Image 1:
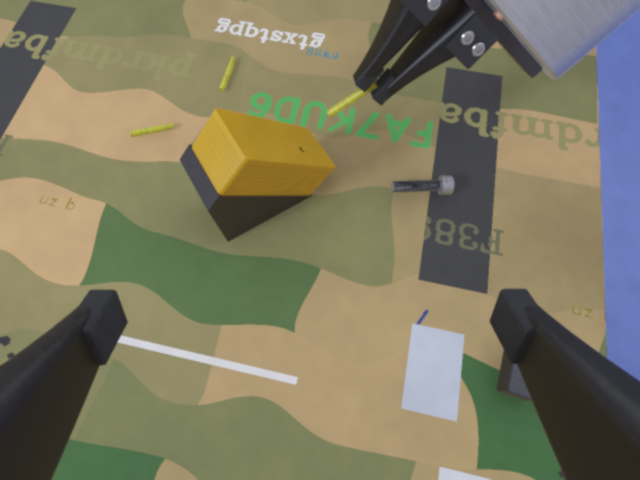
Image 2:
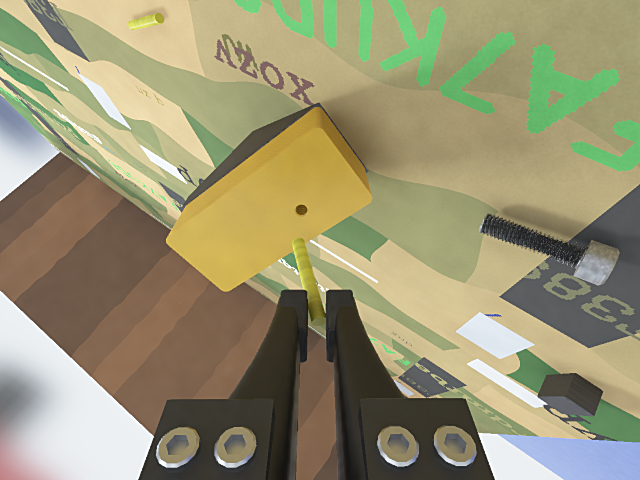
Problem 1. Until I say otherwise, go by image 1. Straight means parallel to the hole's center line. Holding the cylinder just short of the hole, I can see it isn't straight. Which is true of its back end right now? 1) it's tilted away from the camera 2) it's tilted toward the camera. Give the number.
2
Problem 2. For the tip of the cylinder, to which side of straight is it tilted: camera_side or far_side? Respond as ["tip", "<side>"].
["tip", "far_side"]
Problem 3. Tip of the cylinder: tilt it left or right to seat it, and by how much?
Right by 16°
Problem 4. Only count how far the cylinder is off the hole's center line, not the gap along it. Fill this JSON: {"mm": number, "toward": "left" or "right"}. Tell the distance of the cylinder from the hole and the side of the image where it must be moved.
{"mm": 1.2, "toward": "right"}
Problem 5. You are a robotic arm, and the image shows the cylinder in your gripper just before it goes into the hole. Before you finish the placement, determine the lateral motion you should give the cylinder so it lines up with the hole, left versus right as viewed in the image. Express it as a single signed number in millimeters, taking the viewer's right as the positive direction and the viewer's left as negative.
+1.2 mm
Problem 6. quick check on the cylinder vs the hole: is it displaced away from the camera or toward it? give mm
away from the camera, 2.7 mm
